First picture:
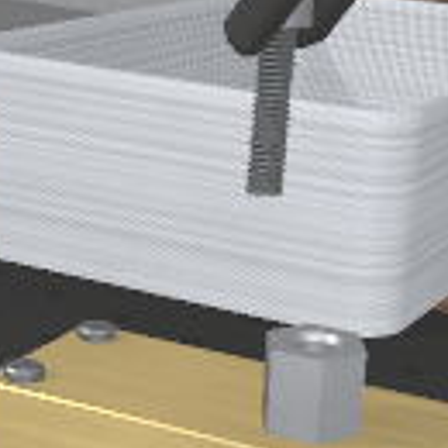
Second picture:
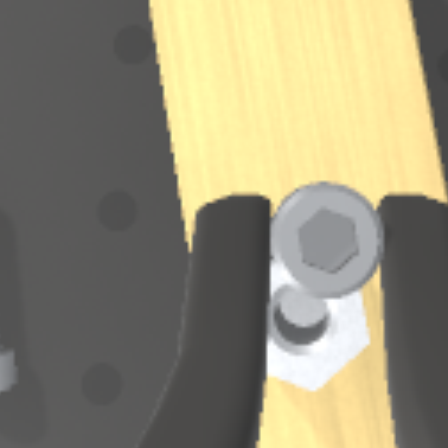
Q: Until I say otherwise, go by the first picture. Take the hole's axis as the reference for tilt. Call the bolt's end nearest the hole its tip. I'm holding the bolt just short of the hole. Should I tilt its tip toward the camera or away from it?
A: Away from the camera.

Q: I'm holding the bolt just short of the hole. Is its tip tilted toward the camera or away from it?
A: Toward the camera.

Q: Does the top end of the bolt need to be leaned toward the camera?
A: Yes

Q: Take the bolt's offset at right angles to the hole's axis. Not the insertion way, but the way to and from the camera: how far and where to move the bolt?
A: 6.9 mm closer to the camera

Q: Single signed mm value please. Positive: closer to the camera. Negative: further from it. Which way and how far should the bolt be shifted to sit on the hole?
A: 6.9

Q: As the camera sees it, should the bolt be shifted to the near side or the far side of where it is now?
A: the near side

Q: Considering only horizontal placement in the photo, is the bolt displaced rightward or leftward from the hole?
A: It's displaced leftward.

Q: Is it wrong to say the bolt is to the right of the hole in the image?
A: Yes

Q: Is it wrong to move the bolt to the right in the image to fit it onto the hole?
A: No

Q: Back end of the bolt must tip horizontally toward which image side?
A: Left

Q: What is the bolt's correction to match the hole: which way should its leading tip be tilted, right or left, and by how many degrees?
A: Right, 2 degrees
